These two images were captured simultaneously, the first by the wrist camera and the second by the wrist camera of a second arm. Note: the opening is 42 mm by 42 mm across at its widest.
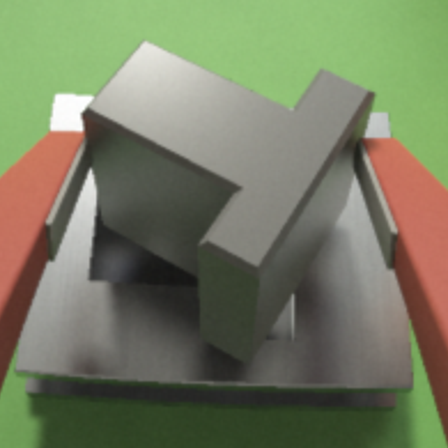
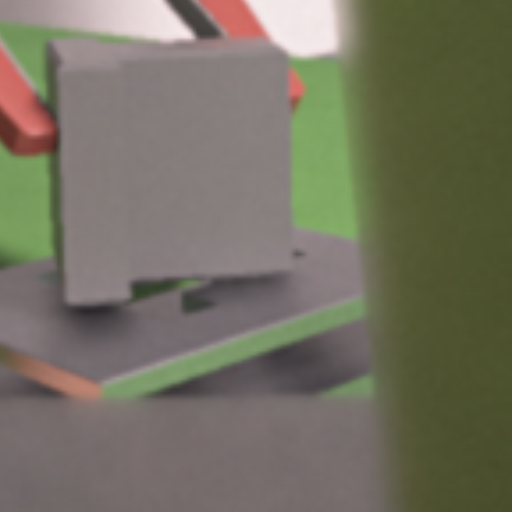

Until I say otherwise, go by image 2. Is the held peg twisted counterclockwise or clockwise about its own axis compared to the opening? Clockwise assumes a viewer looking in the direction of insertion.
Clockwise
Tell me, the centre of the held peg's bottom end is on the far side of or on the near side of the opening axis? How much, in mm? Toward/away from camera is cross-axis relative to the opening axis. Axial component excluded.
Near side, 2.9 mm
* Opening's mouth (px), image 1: [192, 242]
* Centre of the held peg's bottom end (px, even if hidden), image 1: [212, 237]
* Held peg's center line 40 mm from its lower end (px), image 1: [213, 125]
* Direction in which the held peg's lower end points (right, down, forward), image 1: [-0.02, 0.58, 0.82]
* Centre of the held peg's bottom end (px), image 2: [171, 269]
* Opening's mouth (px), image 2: [187, 270]
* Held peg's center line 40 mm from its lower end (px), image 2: [165, 52]
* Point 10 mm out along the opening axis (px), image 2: [183, 217]
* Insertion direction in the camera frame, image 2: [0.08, 0.99, 0.14]
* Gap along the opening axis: 1.3 mm
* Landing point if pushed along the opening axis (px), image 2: [172, 276]
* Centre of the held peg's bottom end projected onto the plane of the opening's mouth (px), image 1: [212, 240]
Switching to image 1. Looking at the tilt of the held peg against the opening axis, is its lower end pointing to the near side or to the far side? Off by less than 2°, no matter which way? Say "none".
none
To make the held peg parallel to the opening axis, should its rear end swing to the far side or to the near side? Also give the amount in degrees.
Near side, 1°
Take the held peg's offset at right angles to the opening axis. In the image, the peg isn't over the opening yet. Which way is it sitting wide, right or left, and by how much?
Right, 4.0 mm
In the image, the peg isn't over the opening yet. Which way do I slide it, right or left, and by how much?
Left, 4.0 mm
